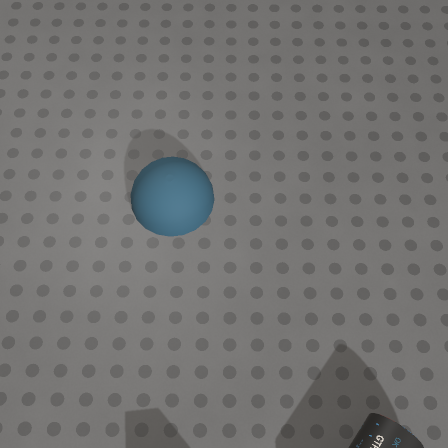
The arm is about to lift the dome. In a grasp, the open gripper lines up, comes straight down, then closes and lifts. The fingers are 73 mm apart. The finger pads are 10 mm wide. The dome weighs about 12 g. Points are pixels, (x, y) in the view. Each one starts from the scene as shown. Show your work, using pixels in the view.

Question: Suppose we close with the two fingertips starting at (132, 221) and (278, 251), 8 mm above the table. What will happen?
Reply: Way in: clear.
The fingers overlap it by 7 mm from their tips.
They only catch its edge, so the first finger pushes it aside.
Answer: A finger catches its edge, and pushes it aside.

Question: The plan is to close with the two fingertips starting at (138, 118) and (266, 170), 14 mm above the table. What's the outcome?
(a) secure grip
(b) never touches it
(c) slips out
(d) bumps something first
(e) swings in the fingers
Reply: Way in: clear.
Between the pads: nothing. They close 7 mm to the side of it.
Answer: b
